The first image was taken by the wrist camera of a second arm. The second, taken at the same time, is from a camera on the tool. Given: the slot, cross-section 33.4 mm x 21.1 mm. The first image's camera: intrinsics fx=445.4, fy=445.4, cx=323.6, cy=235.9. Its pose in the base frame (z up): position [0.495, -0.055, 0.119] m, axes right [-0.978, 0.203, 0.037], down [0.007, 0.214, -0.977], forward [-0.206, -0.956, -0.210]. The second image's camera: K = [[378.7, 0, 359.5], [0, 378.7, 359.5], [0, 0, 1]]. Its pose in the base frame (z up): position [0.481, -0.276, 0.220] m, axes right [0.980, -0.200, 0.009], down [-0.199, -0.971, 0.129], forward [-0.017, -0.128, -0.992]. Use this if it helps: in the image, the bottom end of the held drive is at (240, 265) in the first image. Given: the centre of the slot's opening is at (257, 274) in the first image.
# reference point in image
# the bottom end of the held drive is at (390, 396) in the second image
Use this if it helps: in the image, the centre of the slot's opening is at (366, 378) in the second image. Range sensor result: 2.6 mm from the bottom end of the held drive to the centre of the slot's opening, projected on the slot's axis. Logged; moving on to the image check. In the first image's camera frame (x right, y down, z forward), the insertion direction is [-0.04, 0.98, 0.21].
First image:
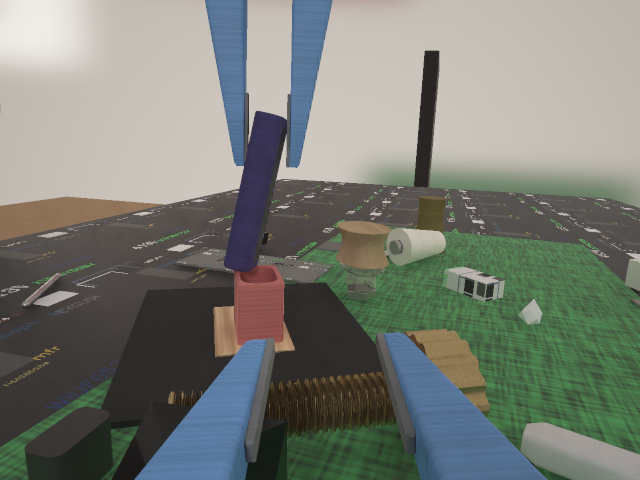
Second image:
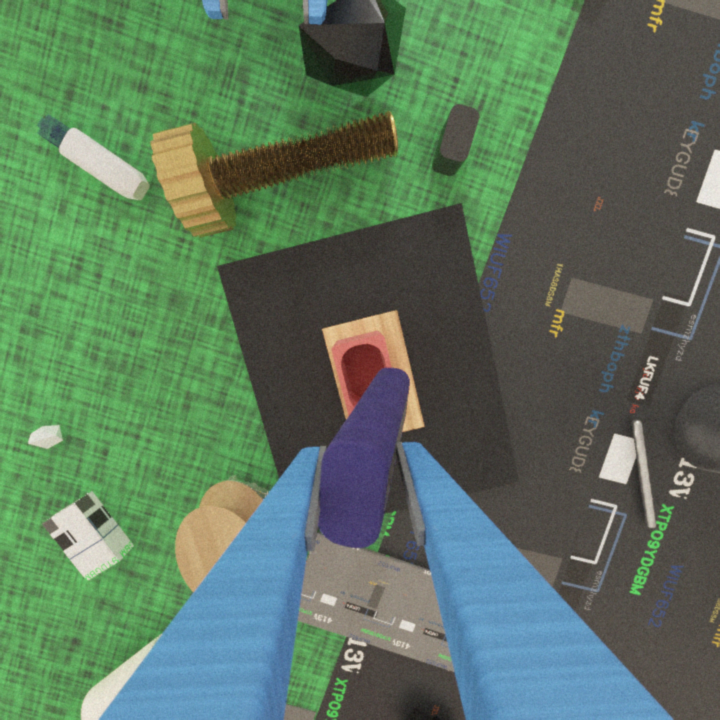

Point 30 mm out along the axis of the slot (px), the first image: (258, 224)
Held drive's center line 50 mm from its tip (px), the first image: (258, 184)
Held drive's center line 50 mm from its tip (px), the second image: (375, 435)
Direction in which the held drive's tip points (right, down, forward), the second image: [0.19, -0.18, 0.97]
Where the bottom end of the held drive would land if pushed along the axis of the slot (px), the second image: (390, 395)
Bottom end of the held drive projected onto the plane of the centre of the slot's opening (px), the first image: (240, 269)
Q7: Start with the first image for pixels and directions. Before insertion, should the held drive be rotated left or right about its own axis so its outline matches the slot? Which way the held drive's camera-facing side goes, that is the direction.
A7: Right
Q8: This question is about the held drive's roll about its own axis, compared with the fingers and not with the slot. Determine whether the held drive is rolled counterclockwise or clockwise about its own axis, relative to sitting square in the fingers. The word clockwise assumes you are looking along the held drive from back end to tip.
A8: Clockwise
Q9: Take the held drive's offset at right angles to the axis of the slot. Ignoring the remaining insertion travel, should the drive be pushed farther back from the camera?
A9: No.
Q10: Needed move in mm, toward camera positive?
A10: 10 mm
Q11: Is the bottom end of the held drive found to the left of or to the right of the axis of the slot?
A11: Left
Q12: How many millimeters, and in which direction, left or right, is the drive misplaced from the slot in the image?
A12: 10 mm, left
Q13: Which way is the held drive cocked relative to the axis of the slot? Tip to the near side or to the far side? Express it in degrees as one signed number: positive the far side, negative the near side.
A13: -1
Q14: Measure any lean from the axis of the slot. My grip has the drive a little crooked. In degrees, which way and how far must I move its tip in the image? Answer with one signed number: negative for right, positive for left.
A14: -12°
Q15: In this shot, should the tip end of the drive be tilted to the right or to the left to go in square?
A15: It should be tilted to the right.
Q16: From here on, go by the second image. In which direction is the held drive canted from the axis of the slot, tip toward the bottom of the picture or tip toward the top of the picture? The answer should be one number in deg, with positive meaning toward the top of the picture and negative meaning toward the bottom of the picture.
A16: +3
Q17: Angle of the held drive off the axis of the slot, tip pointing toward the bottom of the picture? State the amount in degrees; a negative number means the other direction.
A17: -3
